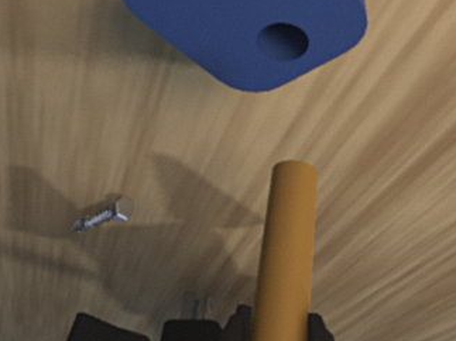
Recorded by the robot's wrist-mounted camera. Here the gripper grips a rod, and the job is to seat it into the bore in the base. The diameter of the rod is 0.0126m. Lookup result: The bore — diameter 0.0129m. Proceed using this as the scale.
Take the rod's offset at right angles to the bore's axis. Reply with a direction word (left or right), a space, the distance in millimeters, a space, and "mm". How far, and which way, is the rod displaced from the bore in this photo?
right 5 mm
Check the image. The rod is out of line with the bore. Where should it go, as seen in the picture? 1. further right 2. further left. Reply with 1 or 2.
2
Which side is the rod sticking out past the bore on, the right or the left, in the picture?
right
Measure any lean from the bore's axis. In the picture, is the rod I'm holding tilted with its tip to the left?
No
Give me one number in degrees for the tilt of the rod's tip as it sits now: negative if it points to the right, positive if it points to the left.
-3°
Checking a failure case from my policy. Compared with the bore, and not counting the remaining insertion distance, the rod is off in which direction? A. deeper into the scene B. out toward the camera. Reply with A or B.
A
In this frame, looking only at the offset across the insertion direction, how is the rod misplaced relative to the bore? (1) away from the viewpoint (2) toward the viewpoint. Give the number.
1
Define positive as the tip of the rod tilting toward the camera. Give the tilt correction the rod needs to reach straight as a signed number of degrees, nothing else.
-2
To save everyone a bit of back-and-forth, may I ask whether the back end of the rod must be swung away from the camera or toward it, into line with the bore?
Toward
